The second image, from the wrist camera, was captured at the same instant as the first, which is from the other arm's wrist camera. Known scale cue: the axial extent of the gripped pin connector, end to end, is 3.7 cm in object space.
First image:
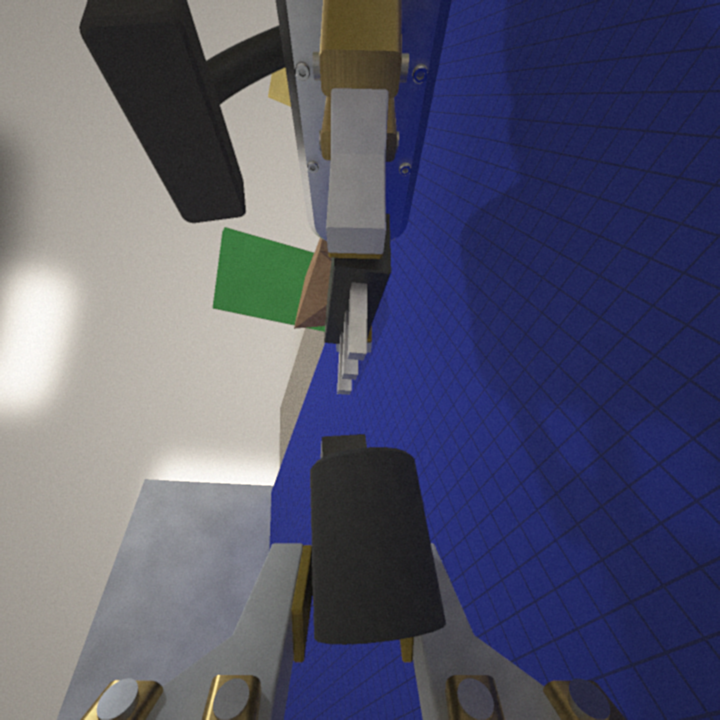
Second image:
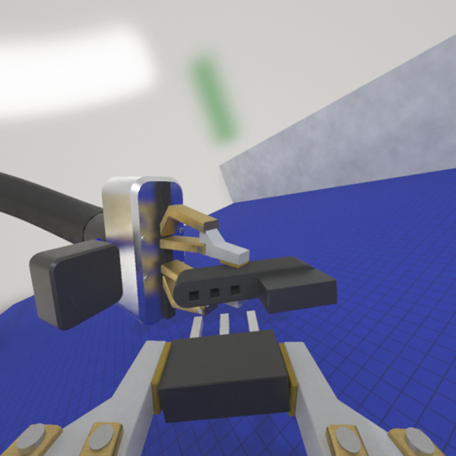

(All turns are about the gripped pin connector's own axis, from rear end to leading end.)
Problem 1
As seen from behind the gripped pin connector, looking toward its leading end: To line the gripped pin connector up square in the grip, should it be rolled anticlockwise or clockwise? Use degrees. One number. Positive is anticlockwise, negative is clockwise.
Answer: -7
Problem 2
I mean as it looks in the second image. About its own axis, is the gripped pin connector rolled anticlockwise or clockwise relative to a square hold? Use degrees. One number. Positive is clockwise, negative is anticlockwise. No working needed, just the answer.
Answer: -7
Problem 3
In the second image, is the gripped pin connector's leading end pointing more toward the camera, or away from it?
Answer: away
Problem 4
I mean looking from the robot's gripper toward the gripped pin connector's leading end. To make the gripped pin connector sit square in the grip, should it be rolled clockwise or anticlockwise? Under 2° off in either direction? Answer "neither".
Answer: clockwise
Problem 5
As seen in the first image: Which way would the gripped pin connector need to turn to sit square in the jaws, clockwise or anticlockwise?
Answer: anticlockwise
